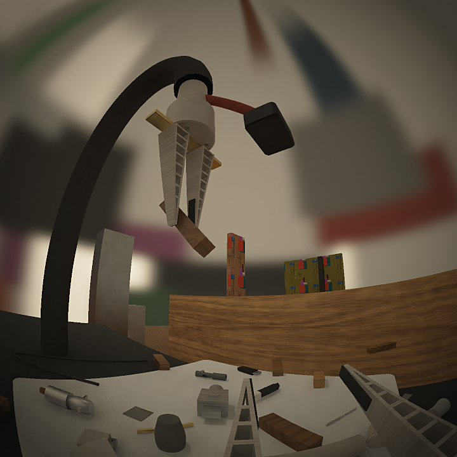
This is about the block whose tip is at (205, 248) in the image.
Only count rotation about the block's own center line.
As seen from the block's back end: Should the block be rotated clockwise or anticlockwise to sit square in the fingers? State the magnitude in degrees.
17 degrees clockwise

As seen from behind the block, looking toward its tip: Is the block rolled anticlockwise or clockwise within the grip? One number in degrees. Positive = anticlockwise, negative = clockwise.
17

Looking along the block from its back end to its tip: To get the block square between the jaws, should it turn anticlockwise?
No
